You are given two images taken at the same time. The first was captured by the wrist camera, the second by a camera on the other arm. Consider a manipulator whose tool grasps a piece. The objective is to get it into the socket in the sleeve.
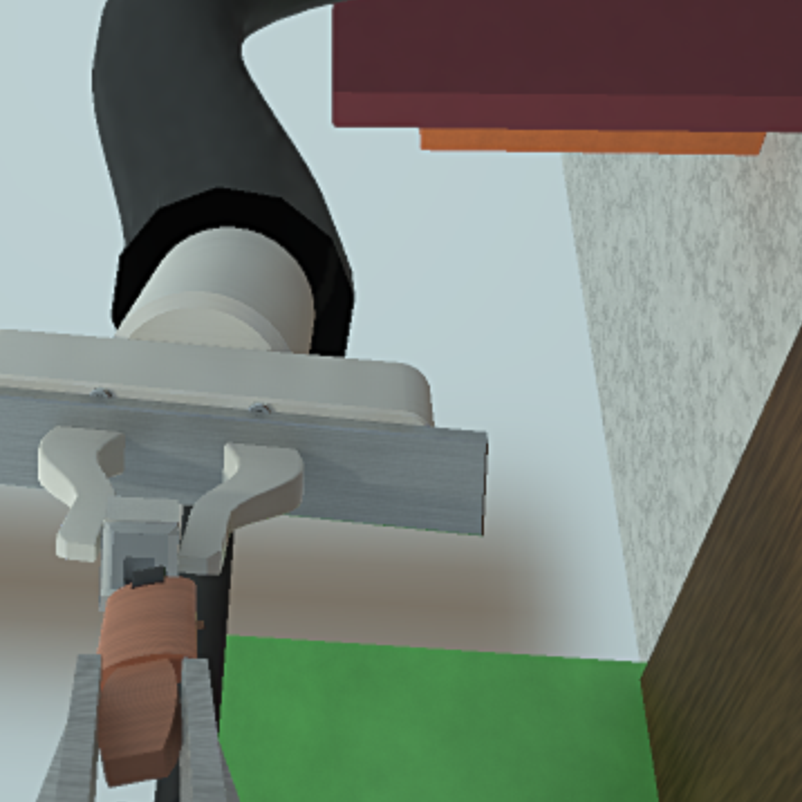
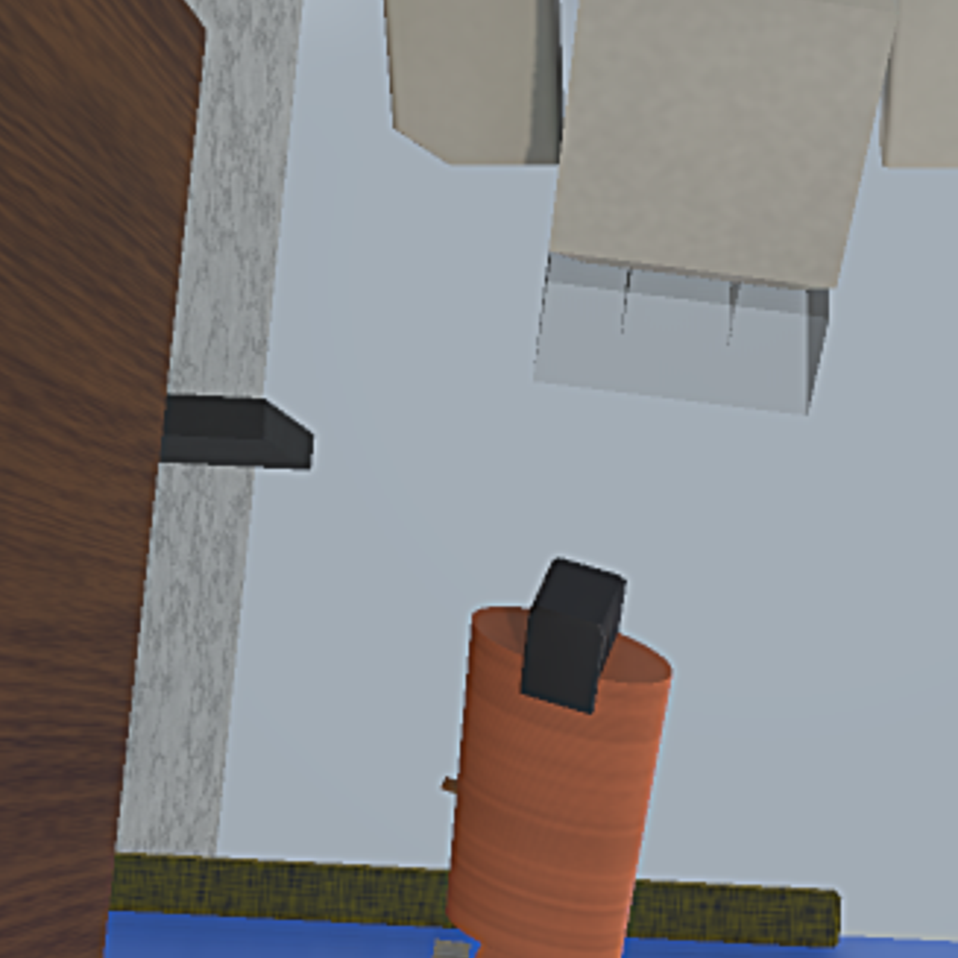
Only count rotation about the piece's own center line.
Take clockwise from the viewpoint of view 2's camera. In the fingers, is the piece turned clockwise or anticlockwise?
clockwise
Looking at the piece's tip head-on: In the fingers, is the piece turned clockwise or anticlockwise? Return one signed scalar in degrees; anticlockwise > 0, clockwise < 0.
-13
